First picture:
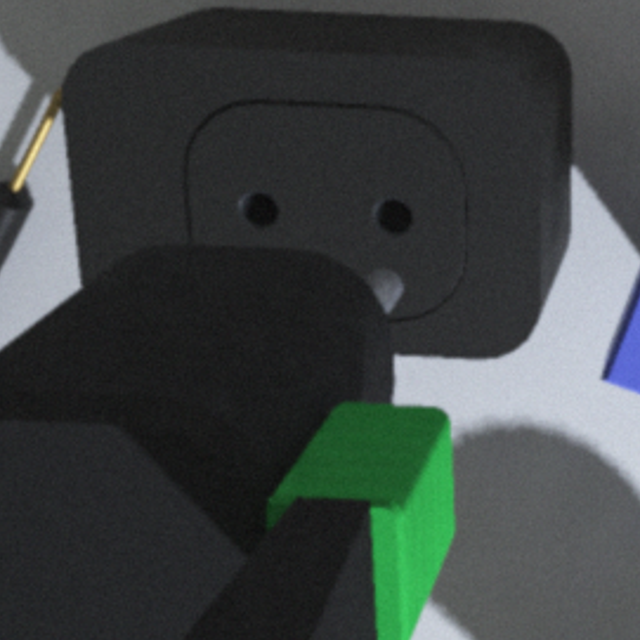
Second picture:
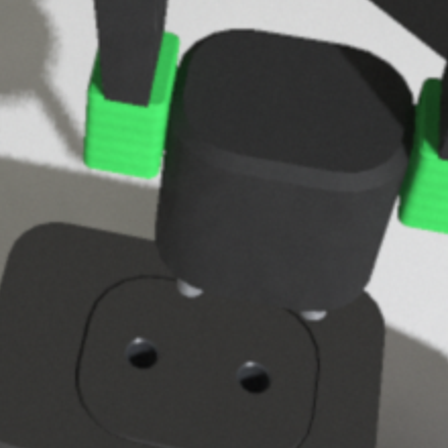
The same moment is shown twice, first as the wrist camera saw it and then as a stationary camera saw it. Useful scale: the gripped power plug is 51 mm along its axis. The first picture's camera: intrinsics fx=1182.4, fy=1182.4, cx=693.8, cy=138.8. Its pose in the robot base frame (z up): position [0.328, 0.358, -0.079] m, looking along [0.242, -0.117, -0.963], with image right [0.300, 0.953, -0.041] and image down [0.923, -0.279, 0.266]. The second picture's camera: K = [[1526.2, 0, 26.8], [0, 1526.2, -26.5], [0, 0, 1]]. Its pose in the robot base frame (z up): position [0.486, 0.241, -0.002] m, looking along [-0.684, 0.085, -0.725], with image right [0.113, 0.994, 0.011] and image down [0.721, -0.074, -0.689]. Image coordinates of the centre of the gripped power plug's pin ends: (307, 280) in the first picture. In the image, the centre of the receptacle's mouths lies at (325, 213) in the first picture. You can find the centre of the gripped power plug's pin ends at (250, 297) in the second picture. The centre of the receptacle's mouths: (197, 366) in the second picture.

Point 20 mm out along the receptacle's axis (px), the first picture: (270, 266)
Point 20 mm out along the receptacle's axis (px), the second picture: (209, 302)
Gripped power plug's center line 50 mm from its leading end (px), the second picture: (293, 103)
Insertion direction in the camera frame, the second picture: [-0.01, 0.69, 0.72]
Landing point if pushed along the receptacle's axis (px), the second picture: (233, 373)
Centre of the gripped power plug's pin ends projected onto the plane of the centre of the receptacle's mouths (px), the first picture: (368, 215)
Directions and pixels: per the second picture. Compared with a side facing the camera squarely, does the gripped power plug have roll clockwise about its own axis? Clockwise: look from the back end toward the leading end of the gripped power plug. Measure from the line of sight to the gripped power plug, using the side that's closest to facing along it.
No
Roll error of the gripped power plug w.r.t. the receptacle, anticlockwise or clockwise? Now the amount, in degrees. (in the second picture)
Anticlockwise, 1 degree
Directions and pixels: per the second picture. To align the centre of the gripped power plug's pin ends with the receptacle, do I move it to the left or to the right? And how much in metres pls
Left, 0.0061 m
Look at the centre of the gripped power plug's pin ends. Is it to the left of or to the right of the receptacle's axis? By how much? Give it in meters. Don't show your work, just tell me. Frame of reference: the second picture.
Right, 0.0061 m
